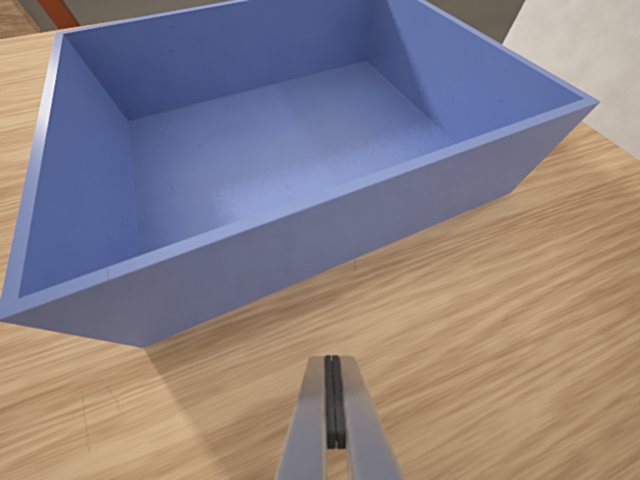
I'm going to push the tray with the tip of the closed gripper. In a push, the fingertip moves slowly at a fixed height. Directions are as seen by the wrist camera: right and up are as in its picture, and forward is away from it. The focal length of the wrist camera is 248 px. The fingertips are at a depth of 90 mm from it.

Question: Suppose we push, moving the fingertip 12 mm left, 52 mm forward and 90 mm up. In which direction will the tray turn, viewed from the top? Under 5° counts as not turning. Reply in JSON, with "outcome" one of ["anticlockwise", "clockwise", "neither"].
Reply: {"outcome": "neither"}

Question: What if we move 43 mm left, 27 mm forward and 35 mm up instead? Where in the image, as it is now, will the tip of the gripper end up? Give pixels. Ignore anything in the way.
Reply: (237, 258)

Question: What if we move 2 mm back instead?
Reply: (332, 364)
